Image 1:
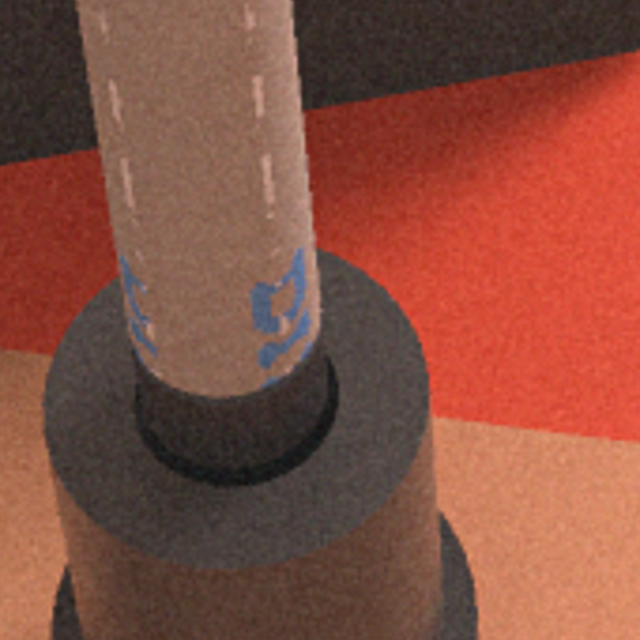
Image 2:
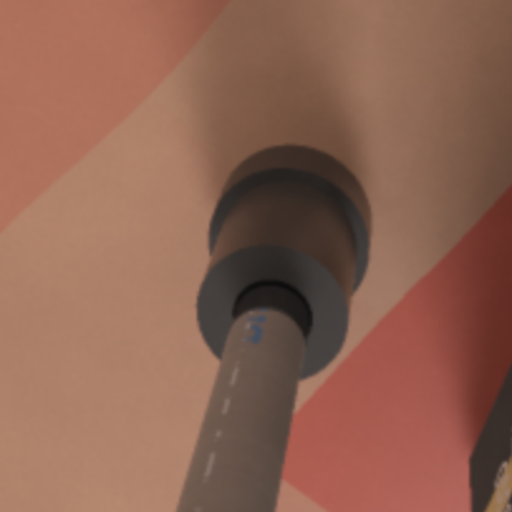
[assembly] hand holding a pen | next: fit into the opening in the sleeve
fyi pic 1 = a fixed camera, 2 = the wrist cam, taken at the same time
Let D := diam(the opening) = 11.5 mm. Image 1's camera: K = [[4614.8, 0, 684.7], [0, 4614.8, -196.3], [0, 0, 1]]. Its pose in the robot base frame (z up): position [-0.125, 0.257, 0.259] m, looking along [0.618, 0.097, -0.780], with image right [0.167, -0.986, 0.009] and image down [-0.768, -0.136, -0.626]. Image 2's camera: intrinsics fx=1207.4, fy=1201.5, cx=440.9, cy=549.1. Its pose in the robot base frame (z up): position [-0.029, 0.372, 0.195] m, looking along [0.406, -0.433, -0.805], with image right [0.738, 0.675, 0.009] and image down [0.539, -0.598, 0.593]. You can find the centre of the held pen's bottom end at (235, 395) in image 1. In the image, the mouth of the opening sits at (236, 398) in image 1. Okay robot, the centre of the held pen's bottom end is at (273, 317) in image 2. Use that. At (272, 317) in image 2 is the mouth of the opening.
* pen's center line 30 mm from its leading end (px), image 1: (195, 86)
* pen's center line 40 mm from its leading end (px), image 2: (237, 468)
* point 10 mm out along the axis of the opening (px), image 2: (265, 349)
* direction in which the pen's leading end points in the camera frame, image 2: [-0.01, -0.59, 0.81]
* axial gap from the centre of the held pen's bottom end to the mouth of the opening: 0.0002 m
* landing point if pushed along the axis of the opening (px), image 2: (273, 316)
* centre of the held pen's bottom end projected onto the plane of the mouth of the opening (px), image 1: (235, 397)
